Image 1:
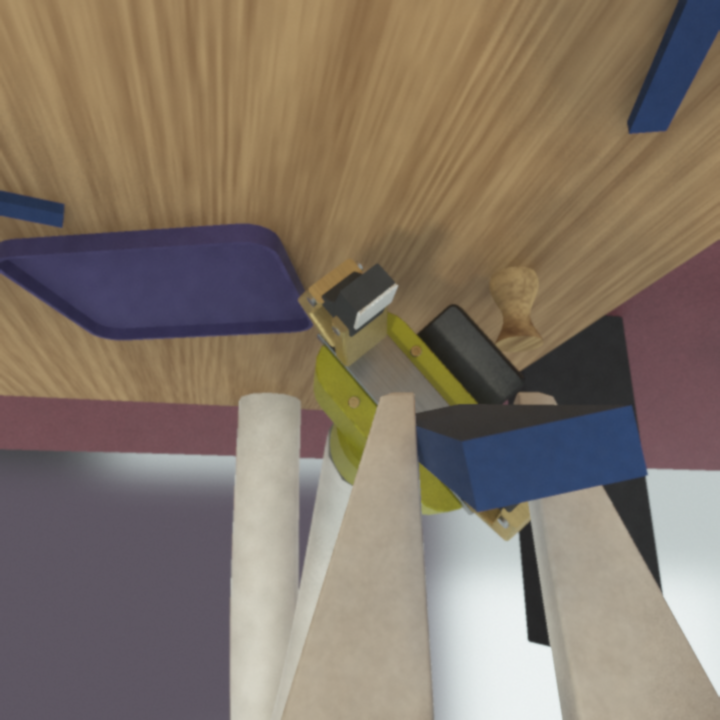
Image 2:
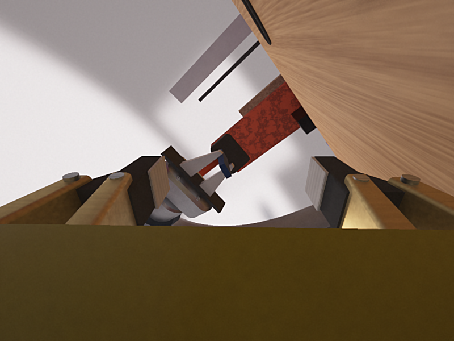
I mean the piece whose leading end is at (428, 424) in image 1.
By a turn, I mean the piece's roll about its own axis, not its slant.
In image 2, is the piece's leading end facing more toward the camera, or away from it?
Toward

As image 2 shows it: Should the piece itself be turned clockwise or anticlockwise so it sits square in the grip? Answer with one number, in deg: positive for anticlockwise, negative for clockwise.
+12

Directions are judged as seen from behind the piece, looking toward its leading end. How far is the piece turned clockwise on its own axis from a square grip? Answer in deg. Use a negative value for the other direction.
-12

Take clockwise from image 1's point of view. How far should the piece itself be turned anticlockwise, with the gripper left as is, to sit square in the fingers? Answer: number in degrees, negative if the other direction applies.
-12

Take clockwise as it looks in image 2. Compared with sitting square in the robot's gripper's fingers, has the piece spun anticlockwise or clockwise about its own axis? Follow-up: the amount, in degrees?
Clockwise, 12 degrees
